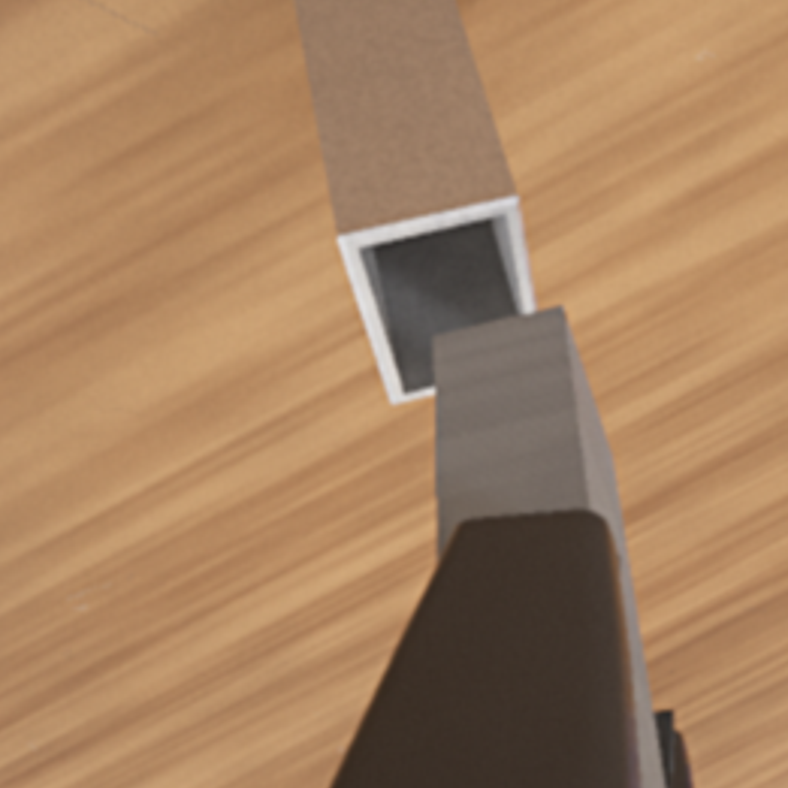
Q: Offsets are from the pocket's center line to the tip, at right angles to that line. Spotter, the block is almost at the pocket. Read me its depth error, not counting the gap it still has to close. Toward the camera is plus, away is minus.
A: -1.5 mm
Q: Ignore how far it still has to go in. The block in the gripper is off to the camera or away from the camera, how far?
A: Away from the camera, 1.5 mm.
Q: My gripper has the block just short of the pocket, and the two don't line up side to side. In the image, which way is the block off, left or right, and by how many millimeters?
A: Right, 4.5 mm
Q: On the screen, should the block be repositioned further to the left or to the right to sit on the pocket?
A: It should be repositioned further to the left.
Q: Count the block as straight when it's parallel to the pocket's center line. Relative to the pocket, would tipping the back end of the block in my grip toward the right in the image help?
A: Yes
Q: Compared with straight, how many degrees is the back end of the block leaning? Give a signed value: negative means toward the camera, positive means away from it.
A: -9°
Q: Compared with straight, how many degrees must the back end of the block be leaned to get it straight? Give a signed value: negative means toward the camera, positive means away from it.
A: +9°
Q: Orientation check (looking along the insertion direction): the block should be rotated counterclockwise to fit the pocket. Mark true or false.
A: False
